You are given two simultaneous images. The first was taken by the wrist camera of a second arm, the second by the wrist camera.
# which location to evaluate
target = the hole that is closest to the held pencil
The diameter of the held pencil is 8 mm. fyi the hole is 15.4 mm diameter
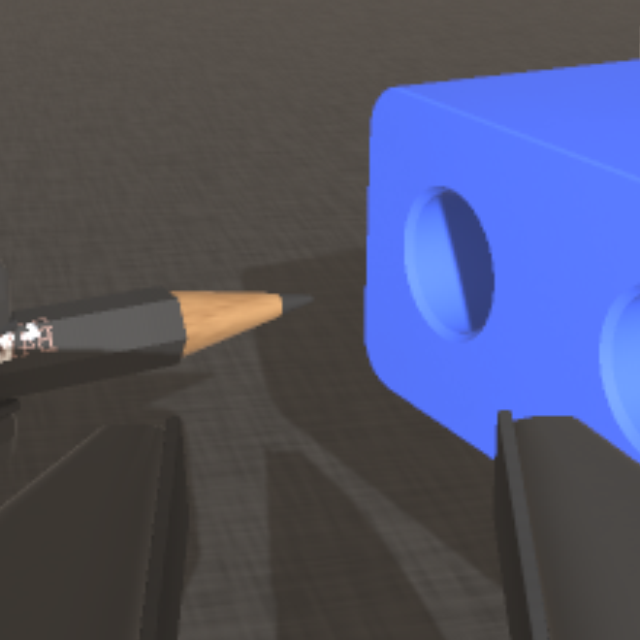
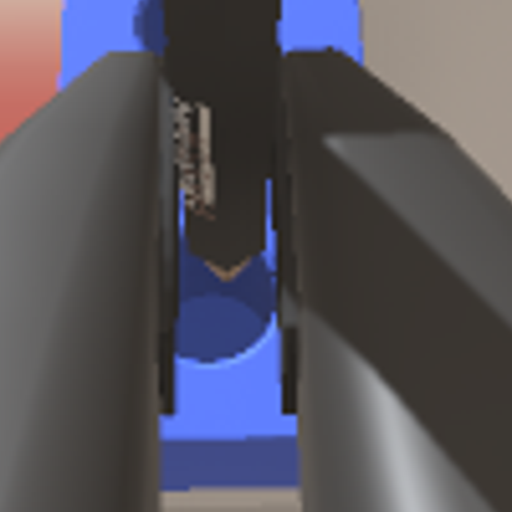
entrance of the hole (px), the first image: [447, 264]
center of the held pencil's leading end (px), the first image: [311, 298]
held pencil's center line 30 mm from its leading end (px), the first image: [35, 349]
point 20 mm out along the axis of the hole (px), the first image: [283, 294]
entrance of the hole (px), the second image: [207, 294]
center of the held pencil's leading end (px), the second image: [226, 278]
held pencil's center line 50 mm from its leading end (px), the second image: [223, 78]
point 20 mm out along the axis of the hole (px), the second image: [204, 241]
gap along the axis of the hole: 15.3 mm
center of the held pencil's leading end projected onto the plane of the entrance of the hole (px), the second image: [227, 315]
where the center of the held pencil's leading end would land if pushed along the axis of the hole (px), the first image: [433, 275]

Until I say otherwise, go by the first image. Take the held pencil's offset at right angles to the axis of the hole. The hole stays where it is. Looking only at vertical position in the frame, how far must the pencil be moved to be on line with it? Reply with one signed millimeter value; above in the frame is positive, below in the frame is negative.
+0.9 mm

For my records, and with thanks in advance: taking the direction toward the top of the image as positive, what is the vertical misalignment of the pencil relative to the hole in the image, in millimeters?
-0.9 mm

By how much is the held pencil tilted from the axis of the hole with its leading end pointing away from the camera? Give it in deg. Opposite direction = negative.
0

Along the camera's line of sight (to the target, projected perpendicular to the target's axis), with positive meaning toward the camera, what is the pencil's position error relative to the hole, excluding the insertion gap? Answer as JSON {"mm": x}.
{"mm": -3.2}

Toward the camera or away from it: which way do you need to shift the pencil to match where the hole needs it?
Toward

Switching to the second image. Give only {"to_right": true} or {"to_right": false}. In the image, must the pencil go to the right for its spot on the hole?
{"to_right": false}

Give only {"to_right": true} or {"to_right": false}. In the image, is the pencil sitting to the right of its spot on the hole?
{"to_right": true}

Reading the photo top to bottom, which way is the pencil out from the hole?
Toward the bottom

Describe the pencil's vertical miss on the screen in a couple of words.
Too far down
